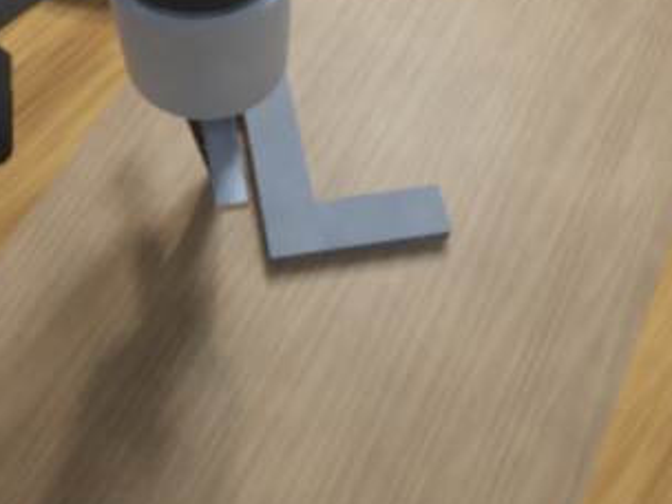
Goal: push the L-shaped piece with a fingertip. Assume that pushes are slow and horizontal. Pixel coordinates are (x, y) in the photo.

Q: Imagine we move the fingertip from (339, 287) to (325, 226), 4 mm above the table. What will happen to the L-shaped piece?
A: It slides along with almost no turn.
